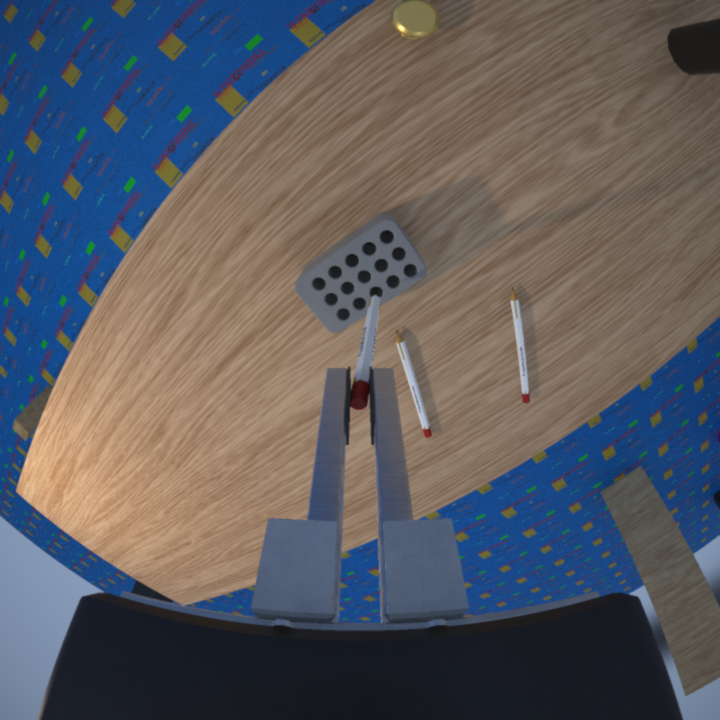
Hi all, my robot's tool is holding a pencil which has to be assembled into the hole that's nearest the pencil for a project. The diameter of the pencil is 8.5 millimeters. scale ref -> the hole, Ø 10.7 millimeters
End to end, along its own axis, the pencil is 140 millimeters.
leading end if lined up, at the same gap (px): (376, 297)
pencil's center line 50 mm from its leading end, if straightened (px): (377, 321)
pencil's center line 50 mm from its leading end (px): (371, 321)
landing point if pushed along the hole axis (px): (375, 290)
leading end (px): (376, 294)
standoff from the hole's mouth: 10.8 mm
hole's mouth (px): (376, 292)
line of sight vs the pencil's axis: 20 degrees
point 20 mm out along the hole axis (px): (376, 302)
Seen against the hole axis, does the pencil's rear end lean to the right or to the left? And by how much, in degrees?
left, 4 degrees
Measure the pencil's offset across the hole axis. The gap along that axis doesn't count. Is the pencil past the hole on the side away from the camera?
No
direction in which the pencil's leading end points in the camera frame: [0.10, -0.50, 0.86]
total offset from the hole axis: 2.5 mm
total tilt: 4 degrees
